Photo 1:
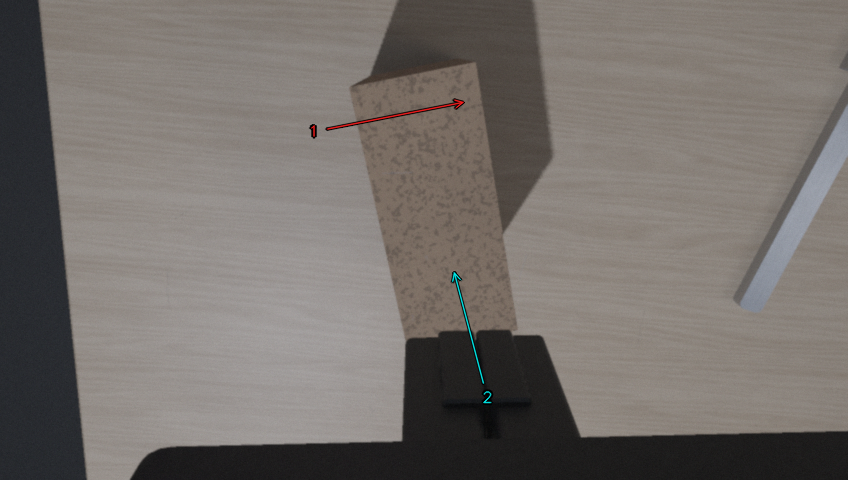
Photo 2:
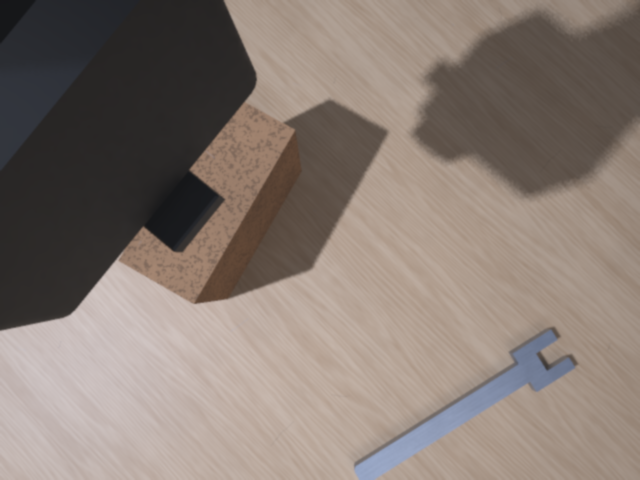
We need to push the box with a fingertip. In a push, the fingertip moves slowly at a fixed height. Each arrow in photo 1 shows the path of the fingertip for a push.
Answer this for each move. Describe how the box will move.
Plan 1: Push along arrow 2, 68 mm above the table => It slides along with almost no turn.
